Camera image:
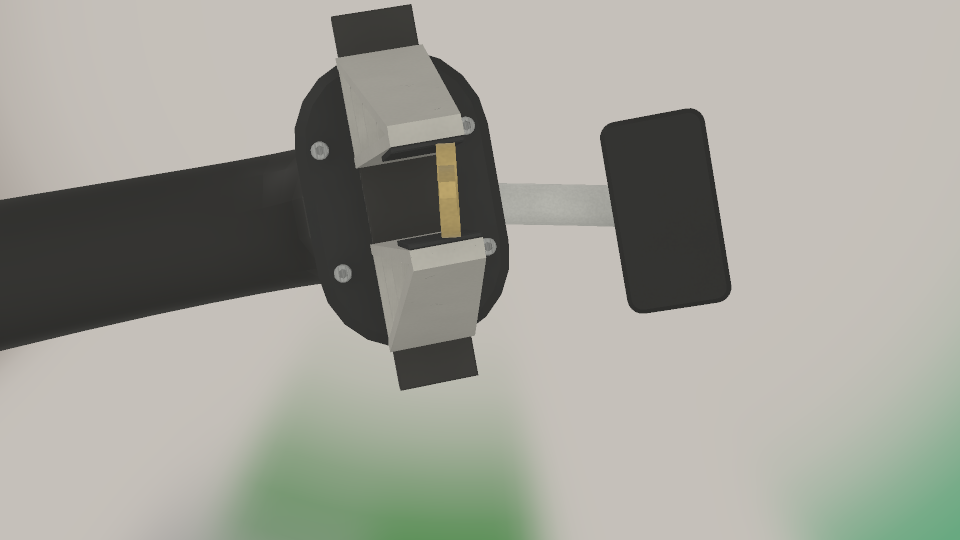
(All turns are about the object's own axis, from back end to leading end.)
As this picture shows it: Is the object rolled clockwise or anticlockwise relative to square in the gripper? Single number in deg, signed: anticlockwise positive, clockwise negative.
-7
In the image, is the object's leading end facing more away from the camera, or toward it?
toward
